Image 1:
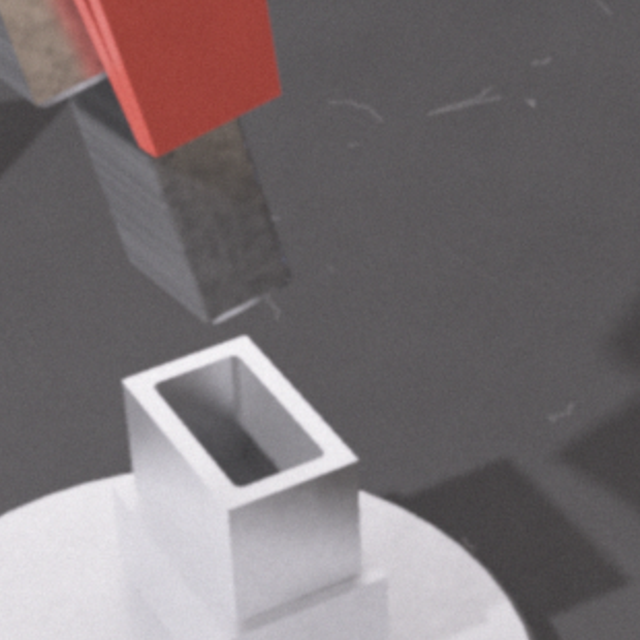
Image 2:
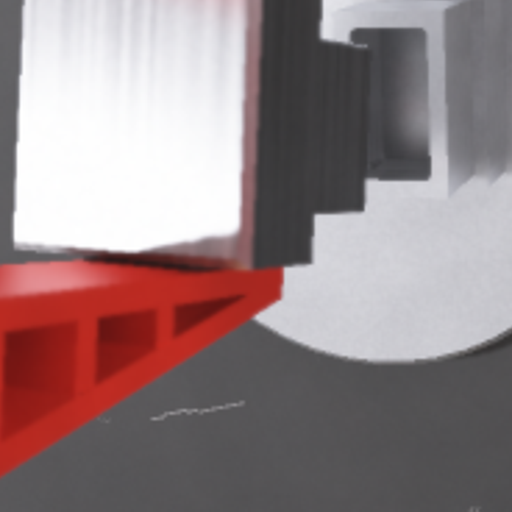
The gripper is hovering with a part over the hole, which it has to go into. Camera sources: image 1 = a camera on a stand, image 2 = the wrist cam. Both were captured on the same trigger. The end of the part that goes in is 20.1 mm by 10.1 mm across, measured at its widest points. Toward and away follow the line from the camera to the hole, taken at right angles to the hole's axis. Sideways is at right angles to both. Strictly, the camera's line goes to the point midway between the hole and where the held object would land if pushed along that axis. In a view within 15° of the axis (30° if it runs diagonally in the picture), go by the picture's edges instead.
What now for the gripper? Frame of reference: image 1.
Tilt the part's rear end 13 deg right and 7 deg to the near side, pivoting on its leading end. Move the part 1.4 mm right and 0.6 mm to the far side. Then guide it straight in.
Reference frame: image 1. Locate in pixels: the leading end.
[211, 277]
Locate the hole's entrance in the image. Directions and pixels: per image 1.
[236, 419]
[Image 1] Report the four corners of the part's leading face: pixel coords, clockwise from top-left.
[140, 267], [210, 231], [287, 288], [213, 327]
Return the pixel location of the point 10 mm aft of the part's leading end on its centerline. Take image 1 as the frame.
[181, 193]
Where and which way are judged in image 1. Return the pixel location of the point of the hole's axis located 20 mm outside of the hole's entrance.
[224, 266]
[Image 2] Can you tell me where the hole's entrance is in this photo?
[389, 104]
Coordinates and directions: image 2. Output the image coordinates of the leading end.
[335, 129]
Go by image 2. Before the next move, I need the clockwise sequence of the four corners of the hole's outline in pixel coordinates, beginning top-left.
[348, 28], [426, 27], [431, 181], [354, 179]
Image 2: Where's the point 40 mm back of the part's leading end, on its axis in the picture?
[149, 115]
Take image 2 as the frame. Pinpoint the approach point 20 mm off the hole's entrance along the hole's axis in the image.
[345, 130]
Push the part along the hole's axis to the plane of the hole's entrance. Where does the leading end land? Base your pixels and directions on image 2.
[378, 104]
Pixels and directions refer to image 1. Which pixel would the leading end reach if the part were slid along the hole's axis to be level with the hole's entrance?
[224, 423]
